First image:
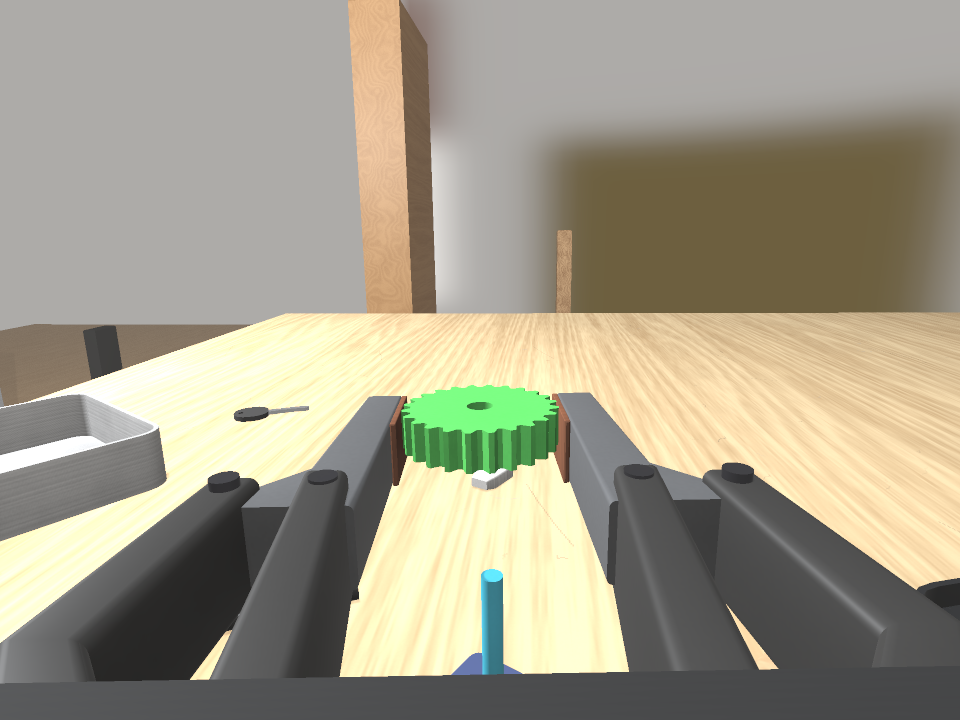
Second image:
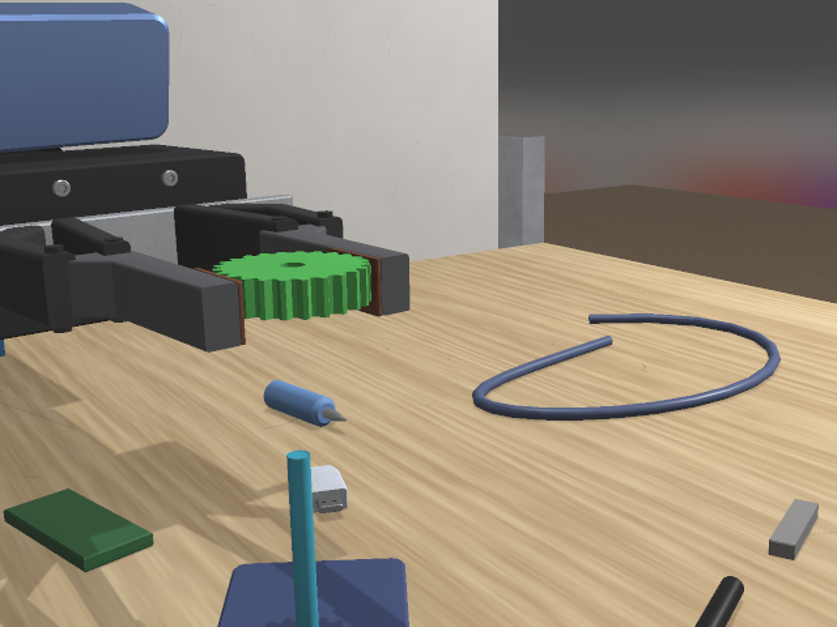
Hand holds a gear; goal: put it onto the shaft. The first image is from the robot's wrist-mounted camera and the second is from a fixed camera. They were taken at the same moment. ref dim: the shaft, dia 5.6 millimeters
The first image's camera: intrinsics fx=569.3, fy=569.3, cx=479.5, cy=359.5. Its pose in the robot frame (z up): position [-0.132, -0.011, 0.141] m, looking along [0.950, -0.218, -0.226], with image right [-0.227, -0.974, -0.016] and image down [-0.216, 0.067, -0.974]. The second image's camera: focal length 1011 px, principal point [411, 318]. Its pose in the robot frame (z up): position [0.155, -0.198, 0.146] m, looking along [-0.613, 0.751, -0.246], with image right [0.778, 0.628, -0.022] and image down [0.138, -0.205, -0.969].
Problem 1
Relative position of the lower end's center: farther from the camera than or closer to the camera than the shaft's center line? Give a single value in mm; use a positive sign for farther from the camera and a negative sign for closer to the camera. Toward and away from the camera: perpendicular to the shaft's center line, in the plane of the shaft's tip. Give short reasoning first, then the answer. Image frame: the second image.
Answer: The second image: lower end at [293, 302], shaft at [298, 454]
The first image: lower end at [480, 441], shaft at [491, 575]
Let g be the gap along the axis, d the offset away from the second image's camera, and s the offset to the right in the second image
s ≈ 0.8 mm
In the second image it looks 35.1 mm out along the axis: 0.93 g + 0.37 d = 35.1
In the first image it looks 29.2 mm out along the axis: 0.83 g - 0.48 d + 0.28 s = 29.2
Solving: g = 36.6 mm, d = 2.9 mm
So: +2.9

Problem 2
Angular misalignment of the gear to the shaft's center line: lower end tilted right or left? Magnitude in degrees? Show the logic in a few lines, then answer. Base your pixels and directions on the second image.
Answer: Lower end at [293, 302]
10 mm back along its center line: [291, 259]
If it were straight, that would be at [291, 259]
The difference has a component of 0.4 px right
At about 4.39 px/mm, that's 0.4 / 4.39 = 0.1 mm
Its rear end leans asin(0.1 / 10) = 1° that way, so its lower end points left
So: left, 1°
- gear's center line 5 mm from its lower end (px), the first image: [480, 421]
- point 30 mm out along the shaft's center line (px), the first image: [490, 464]
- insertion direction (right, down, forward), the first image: [0.02, 0.97, 0.23]
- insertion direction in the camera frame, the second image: [0.02, 0.97, 0.25]
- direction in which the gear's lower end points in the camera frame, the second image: [0.01, 0.97, 0.24]
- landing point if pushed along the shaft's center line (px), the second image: [301, 449]
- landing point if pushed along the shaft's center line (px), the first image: [483, 580]

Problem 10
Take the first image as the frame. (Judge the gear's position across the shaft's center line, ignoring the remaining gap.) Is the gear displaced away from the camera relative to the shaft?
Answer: No

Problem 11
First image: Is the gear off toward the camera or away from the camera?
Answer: toward the camera
